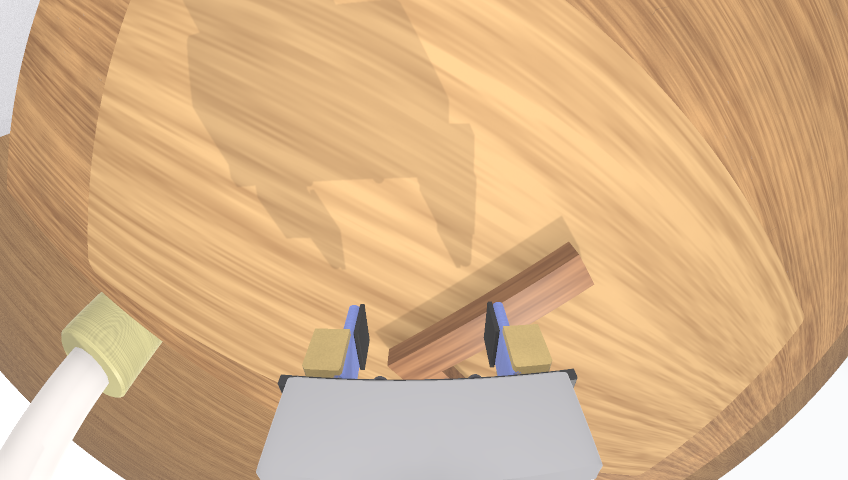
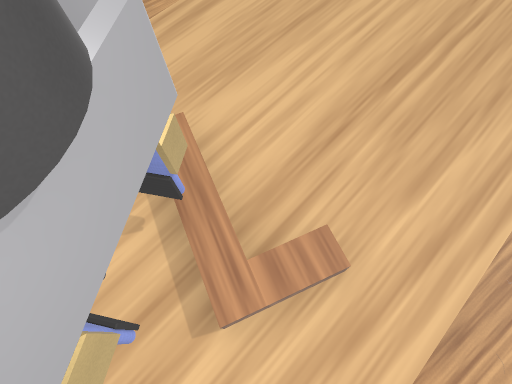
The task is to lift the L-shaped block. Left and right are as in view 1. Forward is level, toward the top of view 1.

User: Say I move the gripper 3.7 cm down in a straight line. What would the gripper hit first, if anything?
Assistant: The L-shaped block
